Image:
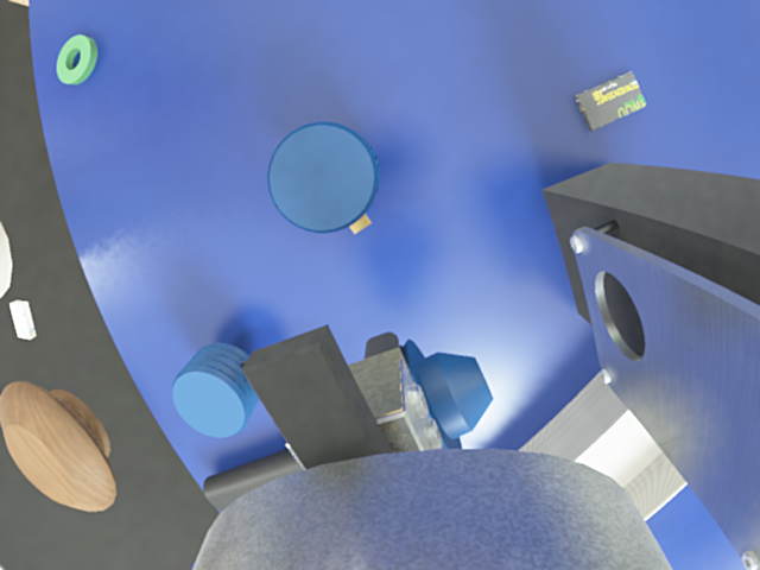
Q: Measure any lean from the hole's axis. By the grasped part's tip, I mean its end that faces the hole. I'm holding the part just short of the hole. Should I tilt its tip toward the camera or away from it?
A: Away from the camera.
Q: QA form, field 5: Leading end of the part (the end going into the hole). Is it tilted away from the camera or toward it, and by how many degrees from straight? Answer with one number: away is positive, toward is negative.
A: -2°
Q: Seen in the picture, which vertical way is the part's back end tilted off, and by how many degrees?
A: Down, 3°
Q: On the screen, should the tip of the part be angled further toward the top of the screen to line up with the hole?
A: No
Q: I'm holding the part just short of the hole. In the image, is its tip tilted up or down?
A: Up
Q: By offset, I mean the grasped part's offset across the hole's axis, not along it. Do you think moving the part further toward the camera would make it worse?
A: No
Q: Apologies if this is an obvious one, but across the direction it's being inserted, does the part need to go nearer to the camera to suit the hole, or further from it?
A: nearer
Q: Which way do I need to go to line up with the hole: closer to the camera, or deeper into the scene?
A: Closer to the camera.
